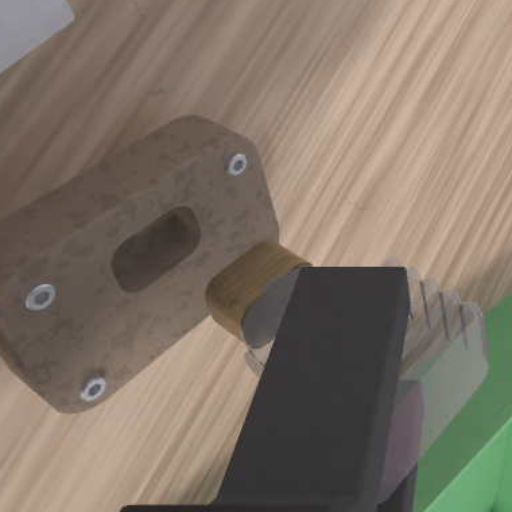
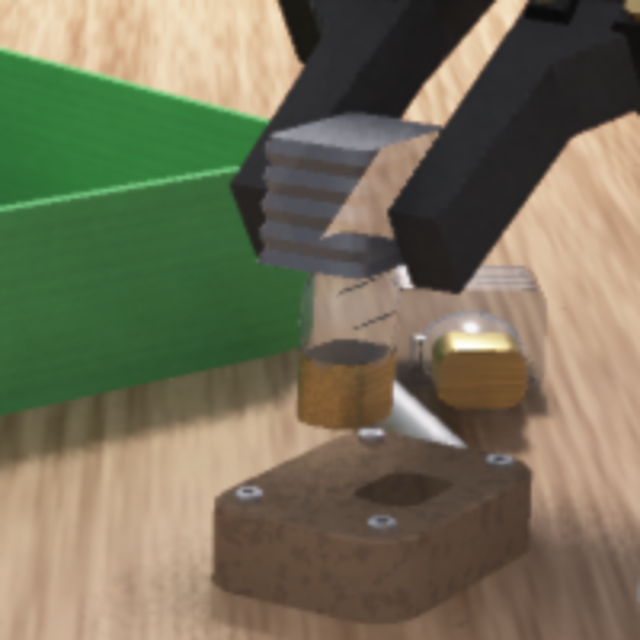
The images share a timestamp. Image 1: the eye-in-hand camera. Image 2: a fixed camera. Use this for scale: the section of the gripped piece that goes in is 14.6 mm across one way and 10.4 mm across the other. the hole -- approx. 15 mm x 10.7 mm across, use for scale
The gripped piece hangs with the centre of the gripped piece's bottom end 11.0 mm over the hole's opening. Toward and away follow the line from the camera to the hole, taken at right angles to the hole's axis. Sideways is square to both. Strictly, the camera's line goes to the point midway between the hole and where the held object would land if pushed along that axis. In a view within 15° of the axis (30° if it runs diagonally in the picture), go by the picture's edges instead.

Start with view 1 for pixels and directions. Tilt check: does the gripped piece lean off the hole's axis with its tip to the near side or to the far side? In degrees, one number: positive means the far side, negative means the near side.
+1
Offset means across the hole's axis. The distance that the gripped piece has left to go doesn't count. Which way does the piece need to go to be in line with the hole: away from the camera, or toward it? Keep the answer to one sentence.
It needs to go toward the camera.
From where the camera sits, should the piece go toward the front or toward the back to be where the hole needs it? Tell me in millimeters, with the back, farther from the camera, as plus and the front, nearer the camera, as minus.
-9 mm
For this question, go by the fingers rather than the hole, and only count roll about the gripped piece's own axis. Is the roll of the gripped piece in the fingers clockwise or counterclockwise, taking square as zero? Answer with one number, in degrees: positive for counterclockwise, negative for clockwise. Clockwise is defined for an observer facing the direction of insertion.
+3
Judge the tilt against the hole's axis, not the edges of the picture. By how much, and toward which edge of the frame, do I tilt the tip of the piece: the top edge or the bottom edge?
2° toward the bottom edge
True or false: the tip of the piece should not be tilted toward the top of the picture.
True
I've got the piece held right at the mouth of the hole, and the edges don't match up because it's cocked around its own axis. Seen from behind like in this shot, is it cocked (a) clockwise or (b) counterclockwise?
b
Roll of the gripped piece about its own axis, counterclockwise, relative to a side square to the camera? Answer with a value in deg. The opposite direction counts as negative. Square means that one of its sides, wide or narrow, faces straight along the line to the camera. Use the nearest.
-22
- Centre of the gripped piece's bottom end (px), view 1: [244, 279]
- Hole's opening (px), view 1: [158, 248]
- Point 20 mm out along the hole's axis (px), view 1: [241, 300]
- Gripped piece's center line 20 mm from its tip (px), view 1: [327, 335]
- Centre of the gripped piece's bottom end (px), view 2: [344, 417]
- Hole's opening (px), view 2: [403, 489]
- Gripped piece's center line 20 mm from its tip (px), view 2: [351, 279]
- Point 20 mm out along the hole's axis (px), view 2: [408, 354]
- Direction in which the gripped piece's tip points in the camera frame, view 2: [-0.06, 0.98, 0.17]
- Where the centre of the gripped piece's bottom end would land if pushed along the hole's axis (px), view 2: [341, 491]
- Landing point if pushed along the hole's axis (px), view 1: [201, 253]
